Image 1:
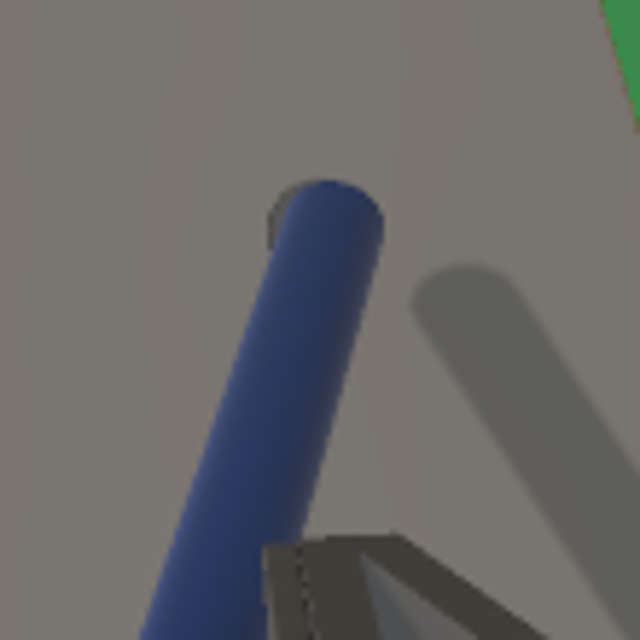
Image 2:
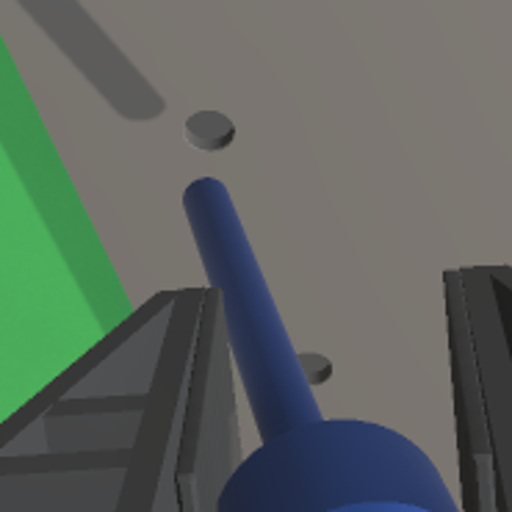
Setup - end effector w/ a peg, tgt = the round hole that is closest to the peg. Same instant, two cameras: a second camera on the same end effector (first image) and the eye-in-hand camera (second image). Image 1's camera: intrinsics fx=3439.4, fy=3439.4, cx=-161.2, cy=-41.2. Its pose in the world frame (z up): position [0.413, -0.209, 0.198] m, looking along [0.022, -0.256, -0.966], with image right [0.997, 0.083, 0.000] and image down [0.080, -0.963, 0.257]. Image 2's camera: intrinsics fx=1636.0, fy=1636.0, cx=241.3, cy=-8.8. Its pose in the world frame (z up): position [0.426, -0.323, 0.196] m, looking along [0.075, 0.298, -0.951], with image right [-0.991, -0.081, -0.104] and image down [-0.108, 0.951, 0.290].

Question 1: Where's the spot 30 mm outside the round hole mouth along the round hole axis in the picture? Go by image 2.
(195, 345)
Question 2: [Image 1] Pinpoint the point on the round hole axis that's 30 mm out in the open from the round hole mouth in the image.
(369, 293)
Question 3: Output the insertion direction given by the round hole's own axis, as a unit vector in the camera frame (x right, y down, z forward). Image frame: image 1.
[0.08, 0.00, 1.00]
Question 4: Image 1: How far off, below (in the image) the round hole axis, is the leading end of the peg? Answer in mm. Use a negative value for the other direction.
-1.0
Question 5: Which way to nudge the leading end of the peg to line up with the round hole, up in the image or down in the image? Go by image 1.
down
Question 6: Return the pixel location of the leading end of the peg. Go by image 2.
(205, 199)
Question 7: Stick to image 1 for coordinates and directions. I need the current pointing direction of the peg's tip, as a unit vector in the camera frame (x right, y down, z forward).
[0.25, -0.32, 0.91]
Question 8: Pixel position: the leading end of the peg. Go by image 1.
(334, 227)
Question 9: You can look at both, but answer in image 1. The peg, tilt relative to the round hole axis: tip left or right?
right
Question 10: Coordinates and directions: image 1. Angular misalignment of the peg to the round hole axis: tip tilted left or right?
right
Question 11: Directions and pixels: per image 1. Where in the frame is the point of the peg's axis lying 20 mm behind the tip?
(272, 427)
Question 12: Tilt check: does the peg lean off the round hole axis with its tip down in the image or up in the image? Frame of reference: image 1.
up
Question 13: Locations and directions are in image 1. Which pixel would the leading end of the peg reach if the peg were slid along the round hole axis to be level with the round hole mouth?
(321, 212)
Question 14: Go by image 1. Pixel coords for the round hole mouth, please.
(322, 233)
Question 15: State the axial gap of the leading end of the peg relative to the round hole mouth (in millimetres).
9.5 mm
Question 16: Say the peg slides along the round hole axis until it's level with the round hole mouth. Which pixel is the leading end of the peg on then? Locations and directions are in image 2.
(209, 139)
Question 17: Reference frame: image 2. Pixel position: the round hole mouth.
(208, 131)
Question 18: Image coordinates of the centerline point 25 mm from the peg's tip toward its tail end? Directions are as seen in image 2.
(245, 305)
